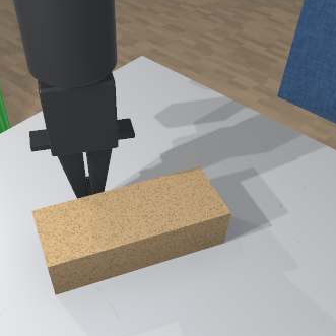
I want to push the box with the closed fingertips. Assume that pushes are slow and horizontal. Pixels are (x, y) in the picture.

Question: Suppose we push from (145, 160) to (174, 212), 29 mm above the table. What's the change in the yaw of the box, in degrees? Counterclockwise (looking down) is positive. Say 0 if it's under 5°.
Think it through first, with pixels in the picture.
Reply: In the picture, it goes mostly down.
The center of mass is at (131, 227). Projected to the push's height, it's at (130, 222).
The push's line passes right of the center of mass.
Pushing down, right of the center of mass, turns it clockwise.
Answer: -24
